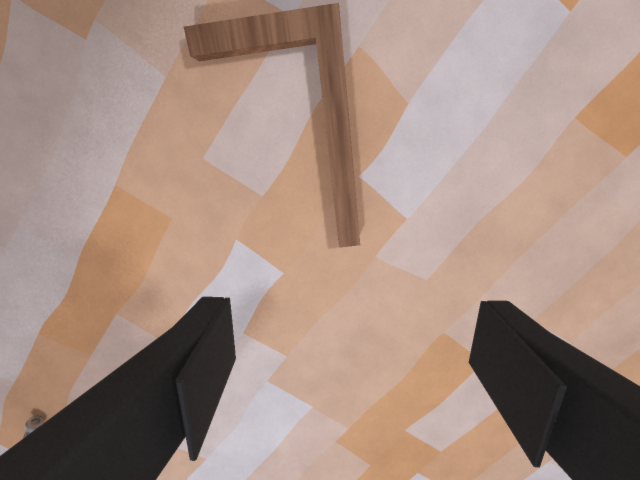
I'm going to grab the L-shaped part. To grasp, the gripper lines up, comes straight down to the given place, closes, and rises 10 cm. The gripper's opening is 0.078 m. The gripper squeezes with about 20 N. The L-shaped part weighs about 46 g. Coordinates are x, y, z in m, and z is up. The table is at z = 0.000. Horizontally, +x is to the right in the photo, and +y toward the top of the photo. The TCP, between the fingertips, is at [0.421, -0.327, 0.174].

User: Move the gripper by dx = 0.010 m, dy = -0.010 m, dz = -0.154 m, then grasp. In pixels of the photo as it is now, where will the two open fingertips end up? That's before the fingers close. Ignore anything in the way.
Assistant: [299, 225] and [397, 226]

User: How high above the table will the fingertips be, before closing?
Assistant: 0.020 m

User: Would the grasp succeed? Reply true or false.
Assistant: false
